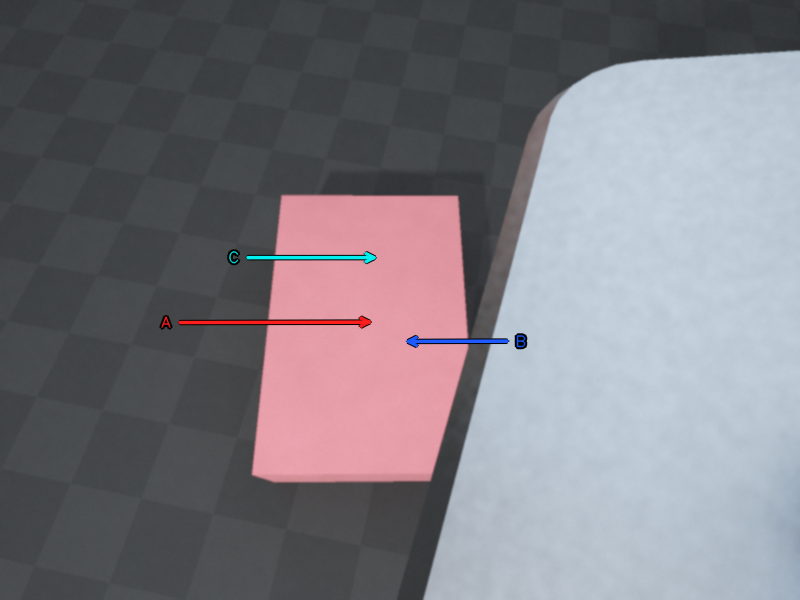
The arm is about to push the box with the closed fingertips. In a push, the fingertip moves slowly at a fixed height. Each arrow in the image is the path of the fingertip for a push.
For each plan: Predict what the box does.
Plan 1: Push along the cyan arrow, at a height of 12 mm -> It slides, and turns clockwise by about 30° (seen from above).
